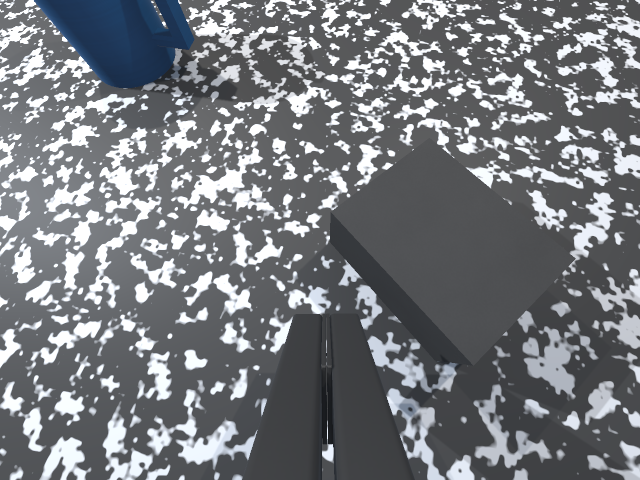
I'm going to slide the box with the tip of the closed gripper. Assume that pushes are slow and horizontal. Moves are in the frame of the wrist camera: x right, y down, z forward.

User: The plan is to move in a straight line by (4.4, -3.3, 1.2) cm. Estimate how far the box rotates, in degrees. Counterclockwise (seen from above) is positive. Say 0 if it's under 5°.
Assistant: 0

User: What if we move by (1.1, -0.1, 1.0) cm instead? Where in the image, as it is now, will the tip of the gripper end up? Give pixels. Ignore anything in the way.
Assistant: (349, 330)

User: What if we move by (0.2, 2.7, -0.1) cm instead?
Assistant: (331, 404)

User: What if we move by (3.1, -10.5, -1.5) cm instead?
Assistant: (409, 80)
